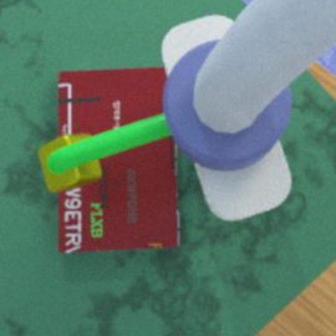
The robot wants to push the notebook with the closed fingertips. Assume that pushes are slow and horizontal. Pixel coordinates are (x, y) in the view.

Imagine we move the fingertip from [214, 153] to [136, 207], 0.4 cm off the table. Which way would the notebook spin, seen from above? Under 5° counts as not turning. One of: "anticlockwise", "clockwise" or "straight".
clockwise
